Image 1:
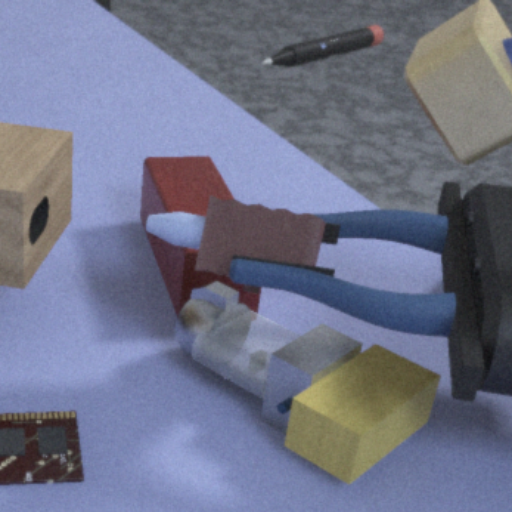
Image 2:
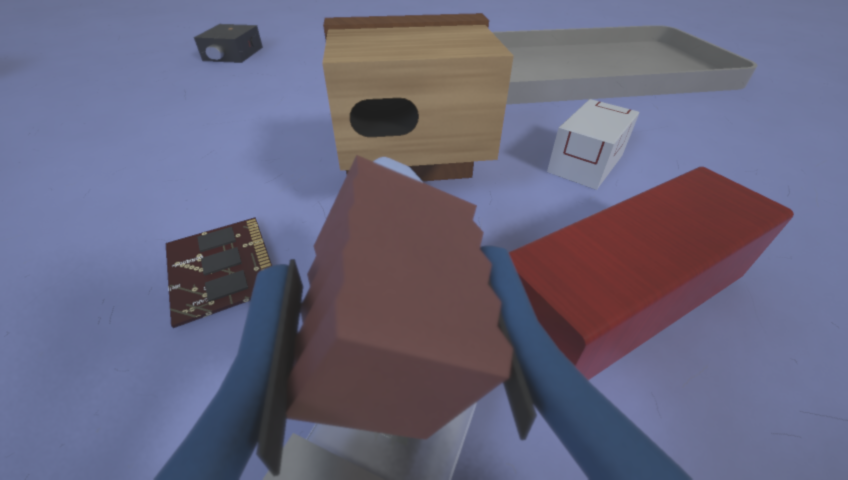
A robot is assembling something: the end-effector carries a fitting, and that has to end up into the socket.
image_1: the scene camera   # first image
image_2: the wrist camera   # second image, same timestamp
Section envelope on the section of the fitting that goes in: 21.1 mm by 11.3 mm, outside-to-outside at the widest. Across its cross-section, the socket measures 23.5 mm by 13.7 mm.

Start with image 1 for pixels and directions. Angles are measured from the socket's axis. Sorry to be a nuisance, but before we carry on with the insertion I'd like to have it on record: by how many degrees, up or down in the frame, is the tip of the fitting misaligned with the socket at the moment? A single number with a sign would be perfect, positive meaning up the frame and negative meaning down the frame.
+2°

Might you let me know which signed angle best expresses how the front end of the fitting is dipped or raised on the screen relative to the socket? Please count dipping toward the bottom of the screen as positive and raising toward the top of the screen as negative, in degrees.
-2°

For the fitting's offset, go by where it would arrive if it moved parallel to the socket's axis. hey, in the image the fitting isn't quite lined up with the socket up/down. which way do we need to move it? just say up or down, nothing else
down

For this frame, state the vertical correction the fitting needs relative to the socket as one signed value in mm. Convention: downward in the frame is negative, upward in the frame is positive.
-5 mm

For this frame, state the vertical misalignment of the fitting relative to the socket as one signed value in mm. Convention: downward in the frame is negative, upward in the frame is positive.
+5 mm

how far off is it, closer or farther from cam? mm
closer, 2 mm

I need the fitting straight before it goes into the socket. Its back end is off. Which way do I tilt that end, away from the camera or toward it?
Away from the camera.

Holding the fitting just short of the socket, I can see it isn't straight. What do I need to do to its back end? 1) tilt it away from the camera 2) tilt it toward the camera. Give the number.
1
